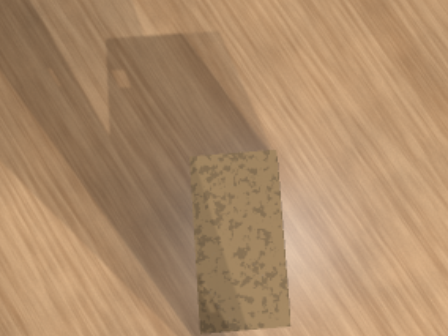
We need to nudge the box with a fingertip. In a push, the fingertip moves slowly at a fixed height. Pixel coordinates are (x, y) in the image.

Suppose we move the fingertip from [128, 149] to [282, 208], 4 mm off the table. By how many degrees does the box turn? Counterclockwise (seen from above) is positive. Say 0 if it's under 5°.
-61
